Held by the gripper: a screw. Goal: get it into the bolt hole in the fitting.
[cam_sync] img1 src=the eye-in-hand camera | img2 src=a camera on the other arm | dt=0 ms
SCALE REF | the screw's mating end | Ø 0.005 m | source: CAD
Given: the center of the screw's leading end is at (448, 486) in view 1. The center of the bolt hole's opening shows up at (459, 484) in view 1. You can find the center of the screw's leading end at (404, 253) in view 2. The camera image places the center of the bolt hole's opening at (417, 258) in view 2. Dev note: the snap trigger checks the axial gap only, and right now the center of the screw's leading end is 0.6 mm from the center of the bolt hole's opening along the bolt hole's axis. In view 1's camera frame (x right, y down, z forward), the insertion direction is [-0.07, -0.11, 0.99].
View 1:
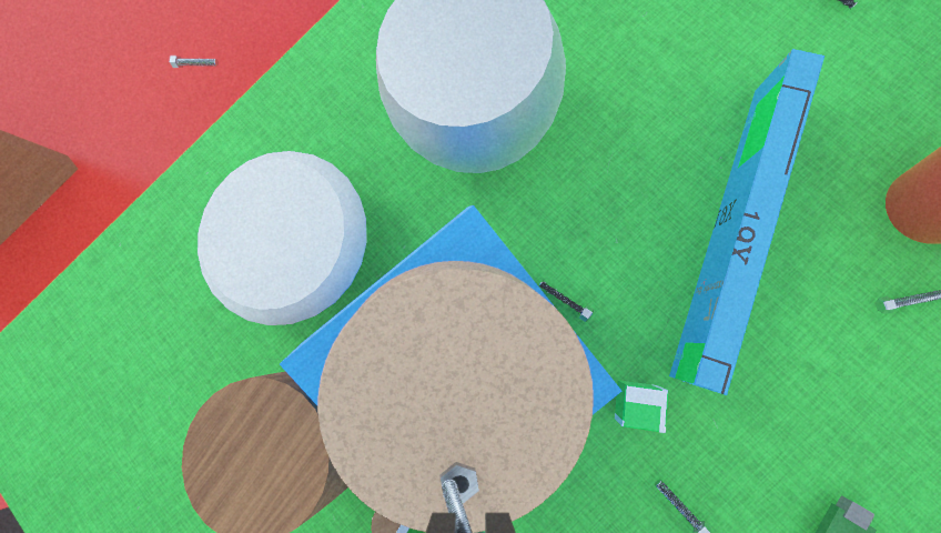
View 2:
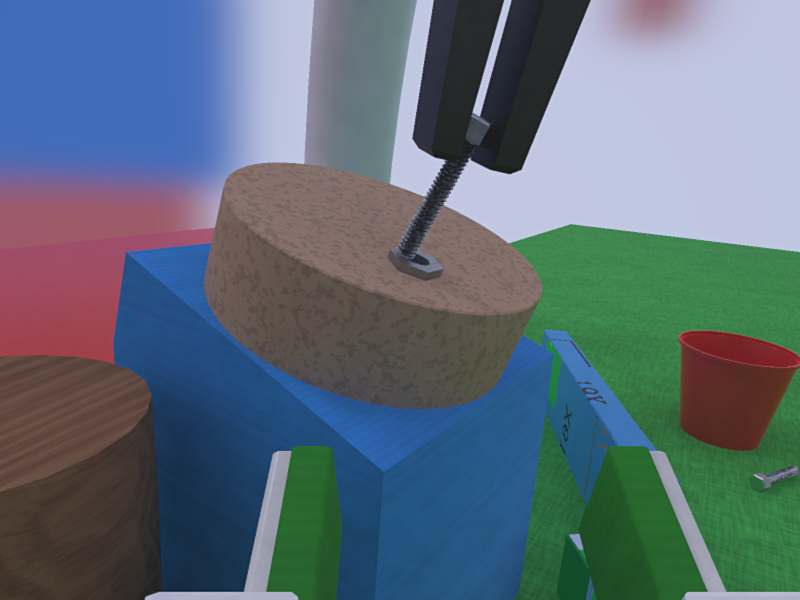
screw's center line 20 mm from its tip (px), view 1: (461, 526)
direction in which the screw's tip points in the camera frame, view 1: [-0.22, -0.13, 0.97]
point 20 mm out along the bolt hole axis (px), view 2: (447, 179)
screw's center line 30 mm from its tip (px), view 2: (470, 137)
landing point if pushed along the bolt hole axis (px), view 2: (403, 255)
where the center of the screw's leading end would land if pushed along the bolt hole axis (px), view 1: (448, 485)
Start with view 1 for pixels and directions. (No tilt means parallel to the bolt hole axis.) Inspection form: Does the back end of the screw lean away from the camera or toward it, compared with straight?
The back end leans 2° away from the camera.
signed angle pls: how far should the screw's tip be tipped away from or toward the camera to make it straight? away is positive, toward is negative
+2°
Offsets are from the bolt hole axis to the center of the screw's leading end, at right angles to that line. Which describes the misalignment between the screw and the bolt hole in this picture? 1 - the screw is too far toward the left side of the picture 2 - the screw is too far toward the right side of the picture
1
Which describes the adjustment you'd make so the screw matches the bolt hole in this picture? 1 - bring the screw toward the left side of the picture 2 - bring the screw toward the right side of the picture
2
